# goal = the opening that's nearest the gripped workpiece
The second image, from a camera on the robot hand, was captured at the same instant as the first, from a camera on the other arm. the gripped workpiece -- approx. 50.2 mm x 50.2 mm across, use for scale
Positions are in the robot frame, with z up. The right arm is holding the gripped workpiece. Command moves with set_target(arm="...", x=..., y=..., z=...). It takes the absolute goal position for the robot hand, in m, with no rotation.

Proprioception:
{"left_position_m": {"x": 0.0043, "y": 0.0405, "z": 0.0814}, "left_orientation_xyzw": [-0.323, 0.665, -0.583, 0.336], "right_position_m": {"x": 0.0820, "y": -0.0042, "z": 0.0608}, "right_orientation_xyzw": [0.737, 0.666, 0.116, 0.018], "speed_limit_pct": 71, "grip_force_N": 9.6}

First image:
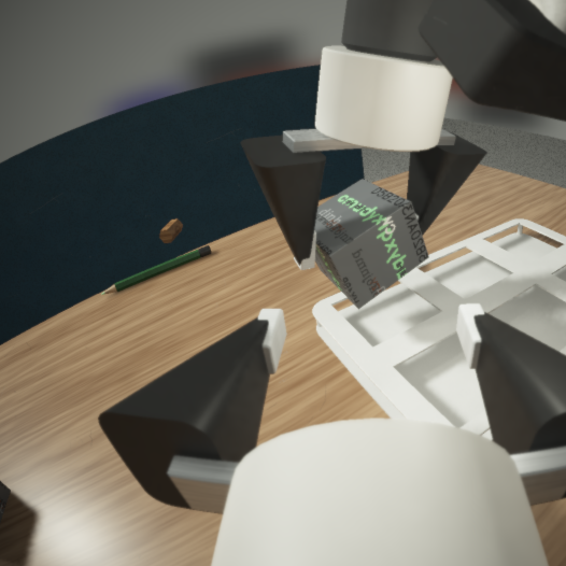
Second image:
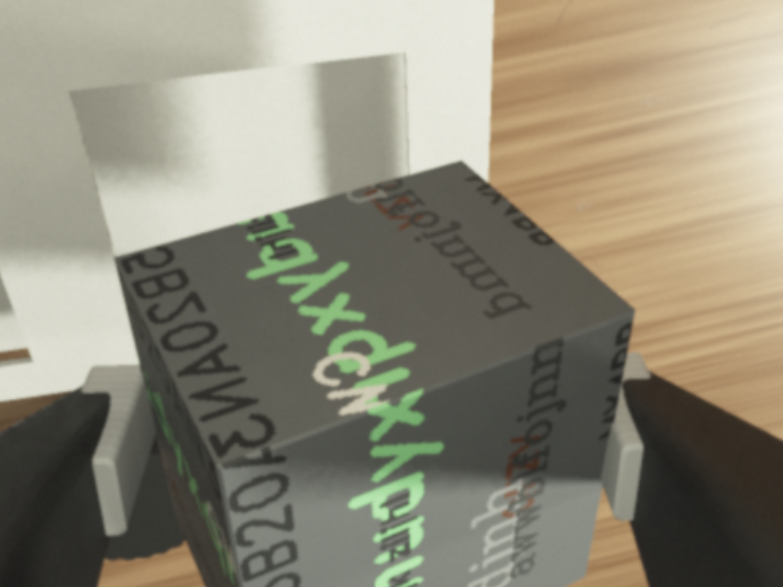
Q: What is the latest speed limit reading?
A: 71%
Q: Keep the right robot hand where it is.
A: set_target(arm="right", x=0.0820, y=-0.0042, z=0.0608)
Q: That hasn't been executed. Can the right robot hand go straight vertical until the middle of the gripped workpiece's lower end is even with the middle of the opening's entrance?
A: set_target(arm="right", x=0.0820, y=-0.0042, z=0.0281)
